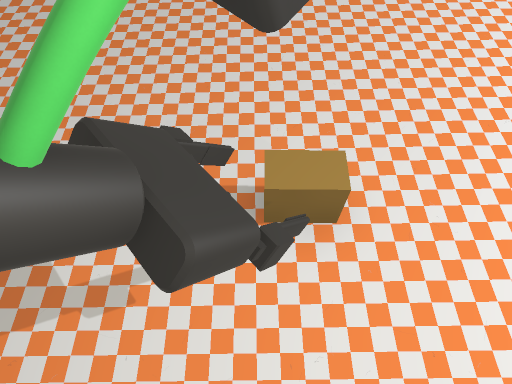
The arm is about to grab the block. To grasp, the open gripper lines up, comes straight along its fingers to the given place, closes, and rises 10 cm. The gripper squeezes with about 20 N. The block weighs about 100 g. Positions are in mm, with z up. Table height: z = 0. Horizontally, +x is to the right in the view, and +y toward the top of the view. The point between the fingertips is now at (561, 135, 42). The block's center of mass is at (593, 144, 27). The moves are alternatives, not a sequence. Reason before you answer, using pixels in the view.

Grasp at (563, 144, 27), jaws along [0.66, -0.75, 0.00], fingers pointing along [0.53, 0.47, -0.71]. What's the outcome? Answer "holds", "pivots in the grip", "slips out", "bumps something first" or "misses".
Open fingertips: (233, 160) and (298, 220)
Their height above the table: 27 mm
Way in: clear.
The fingers overlap it by 24 mm from their tips.
They meet a corner or a slope.
That's too steep for friction to hold.
Answer: slips out

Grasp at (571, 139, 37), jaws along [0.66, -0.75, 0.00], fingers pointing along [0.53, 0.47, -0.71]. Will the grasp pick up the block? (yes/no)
Open fingertips: (242, 158) and (311, 221)
Their height above the table: 37 mm
Way in: clear.
The fingers overlap it by 21 mm from their tips.
They meet a corner or a slope.
That's too steep for friction to hold.
Answer: no

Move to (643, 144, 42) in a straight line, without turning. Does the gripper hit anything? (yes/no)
Path of the gripper's tip: (262, 188) to (370, 176)
Height above the table: 42 mm to 42 mm
After 34 mm, a finger hits the block at (264, 161).
Answer: yes

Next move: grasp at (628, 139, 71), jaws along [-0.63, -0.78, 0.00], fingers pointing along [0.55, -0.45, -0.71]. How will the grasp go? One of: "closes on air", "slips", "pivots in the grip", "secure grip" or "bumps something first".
Open fingertips: (330, 198) and (388, 126)
Their height above the table: 71 mm
Way in: clear.
Between the pads: nothing. They close 16 mm to the side of it.
Answer: closes on air

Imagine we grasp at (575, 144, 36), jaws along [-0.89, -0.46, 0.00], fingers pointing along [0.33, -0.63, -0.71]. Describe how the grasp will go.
Open fingertips: (235, 202) and (321, 163)
Their height above the table: 36 mm
Way in: a finger hits the block at (324, 156).
Answer: A finger hits the block on the way in.
